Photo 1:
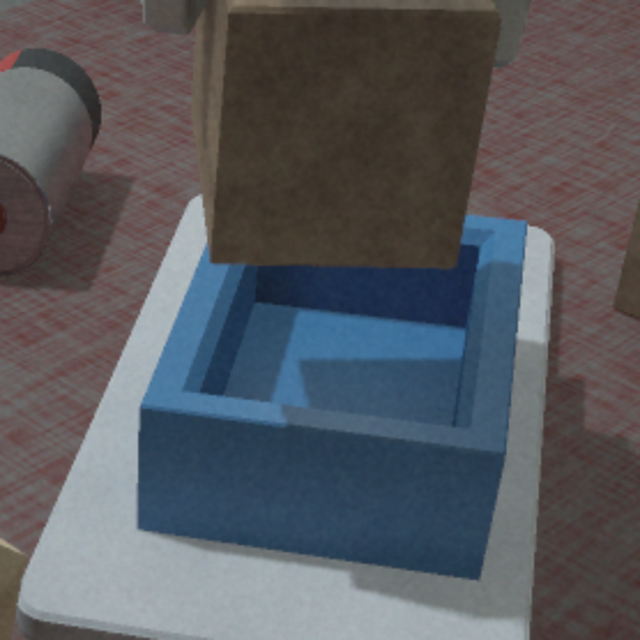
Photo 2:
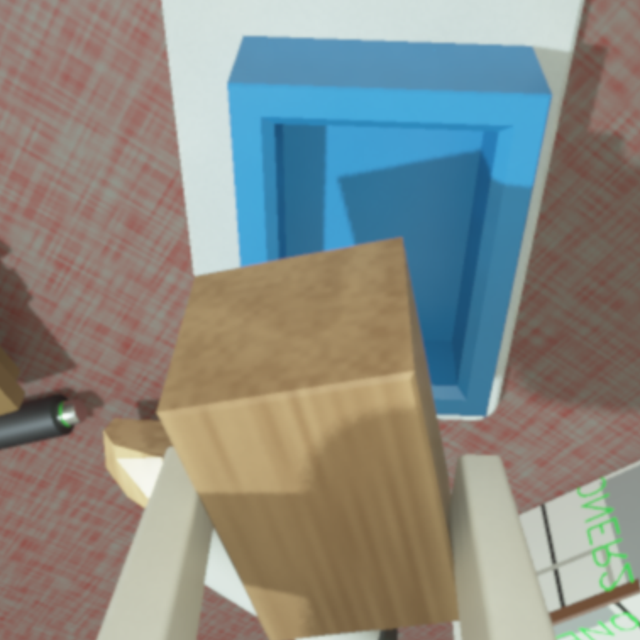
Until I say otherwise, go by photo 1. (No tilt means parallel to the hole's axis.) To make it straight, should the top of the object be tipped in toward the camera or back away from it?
It should be tipped 2 degrees in toward the camera.
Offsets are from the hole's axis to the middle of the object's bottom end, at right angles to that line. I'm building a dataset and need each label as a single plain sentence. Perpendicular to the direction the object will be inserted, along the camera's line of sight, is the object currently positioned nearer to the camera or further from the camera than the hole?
It is positioned nearer to the camera.
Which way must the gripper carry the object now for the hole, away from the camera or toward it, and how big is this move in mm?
Away from the camera, 6.4 mm.
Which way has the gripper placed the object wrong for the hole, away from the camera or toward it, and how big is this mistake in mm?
Toward the camera, 6.4 mm.
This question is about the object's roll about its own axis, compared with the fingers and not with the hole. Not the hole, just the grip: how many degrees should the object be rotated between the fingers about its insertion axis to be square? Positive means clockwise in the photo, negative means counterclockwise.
14°
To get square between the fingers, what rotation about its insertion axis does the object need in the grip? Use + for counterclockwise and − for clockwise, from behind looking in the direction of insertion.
-14°
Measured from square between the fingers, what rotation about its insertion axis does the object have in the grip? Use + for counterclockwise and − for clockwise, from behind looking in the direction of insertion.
14°
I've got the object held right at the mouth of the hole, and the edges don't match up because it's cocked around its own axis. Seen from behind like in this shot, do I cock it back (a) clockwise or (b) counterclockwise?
a
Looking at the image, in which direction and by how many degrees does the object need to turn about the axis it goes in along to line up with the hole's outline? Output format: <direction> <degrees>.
clockwise 14
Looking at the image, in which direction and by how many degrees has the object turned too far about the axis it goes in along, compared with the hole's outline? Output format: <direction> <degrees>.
counterclockwise 14
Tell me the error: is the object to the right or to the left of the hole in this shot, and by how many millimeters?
To the left, 7.6 millimeters
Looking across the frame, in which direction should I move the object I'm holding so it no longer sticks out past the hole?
To the right.
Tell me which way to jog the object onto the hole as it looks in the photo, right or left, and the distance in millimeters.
Right, 7.6 millimeters
